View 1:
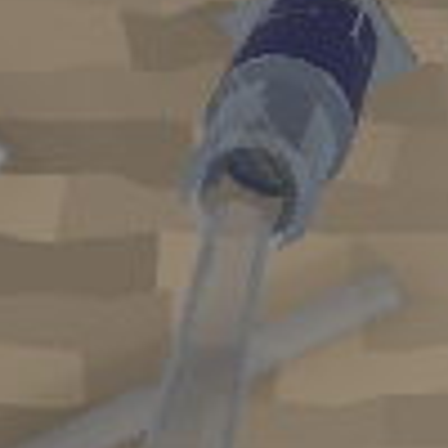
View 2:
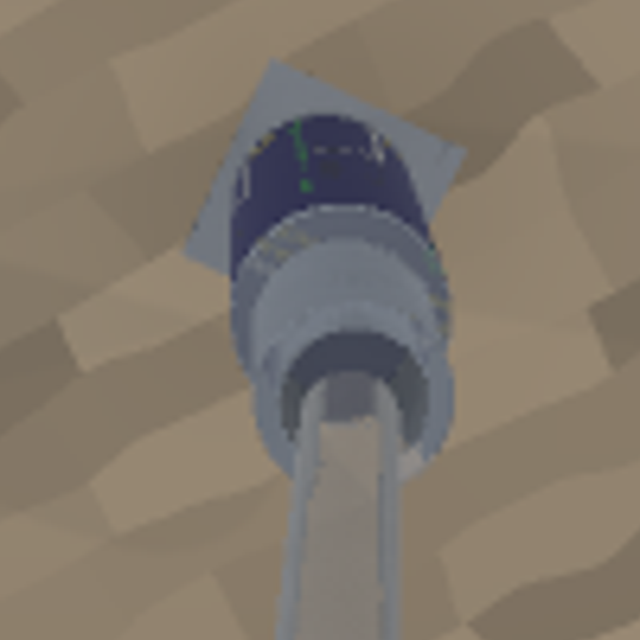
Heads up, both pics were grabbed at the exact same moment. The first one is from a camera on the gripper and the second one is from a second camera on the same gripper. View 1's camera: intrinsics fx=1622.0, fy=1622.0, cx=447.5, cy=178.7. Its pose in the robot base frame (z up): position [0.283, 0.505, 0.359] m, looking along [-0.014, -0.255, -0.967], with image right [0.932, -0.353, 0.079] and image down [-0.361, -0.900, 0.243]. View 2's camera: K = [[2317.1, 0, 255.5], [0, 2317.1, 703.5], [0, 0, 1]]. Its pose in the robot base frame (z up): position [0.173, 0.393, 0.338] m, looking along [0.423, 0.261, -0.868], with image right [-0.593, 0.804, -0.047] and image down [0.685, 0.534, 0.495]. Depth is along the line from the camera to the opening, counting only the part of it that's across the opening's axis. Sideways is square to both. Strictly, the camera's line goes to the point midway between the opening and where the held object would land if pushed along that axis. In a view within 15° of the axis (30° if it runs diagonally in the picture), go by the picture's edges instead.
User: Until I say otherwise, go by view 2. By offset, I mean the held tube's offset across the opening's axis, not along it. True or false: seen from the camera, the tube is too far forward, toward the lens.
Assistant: True

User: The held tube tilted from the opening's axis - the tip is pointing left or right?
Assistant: Right

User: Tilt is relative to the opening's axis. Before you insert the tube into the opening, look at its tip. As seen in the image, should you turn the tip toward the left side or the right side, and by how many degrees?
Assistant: The left side, 4 degrees
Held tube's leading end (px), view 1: (237, 232)
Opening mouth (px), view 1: (249, 194)
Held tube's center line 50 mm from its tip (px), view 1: (208, 367)
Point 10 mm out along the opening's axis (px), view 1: (239, 215)
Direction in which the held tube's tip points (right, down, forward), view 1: [-0.05, -0.30, 0.95]
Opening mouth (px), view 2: (354, 402)
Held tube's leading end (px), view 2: (349, 417)
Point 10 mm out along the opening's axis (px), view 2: (358, 429)
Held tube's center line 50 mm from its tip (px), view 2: (338, 617)
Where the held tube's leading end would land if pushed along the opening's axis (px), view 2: (345, 385)
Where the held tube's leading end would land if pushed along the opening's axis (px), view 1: (248, 207)
